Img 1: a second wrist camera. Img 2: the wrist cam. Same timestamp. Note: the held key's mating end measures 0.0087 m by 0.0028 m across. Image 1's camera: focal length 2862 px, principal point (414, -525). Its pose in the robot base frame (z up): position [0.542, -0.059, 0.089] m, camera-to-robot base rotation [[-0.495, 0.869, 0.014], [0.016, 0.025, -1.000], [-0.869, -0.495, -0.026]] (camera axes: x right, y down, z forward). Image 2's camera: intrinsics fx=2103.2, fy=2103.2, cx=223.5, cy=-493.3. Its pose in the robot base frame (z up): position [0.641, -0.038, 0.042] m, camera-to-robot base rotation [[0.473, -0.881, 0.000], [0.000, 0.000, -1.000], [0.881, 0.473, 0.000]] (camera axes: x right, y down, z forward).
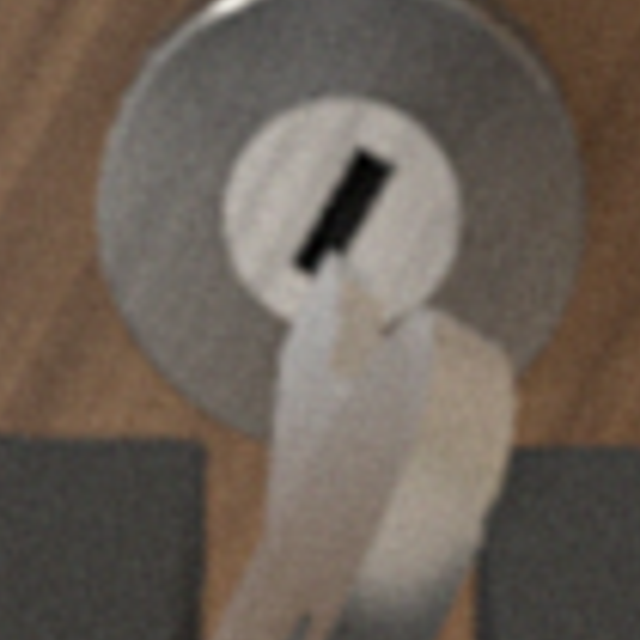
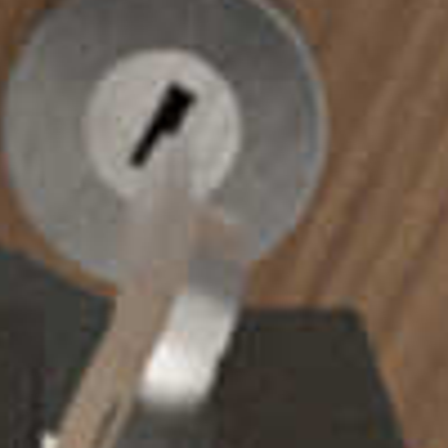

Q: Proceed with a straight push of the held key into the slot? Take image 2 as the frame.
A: Yes. It's lined up and straight, so guide it straight in.
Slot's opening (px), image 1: (342, 215)
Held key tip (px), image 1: (341, 282)
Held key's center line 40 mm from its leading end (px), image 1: (332, 557)
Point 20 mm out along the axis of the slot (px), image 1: (339, 317)
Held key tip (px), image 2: (157, 174)
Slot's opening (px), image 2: (162, 128)
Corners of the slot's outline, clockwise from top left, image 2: (171, 79), (199, 94), (154, 177), (126, 162)
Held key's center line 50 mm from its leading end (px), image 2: (133, 423)
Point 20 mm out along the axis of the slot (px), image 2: (156, 198)
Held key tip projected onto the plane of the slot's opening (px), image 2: (162, 128)
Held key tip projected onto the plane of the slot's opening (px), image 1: (343, 216)
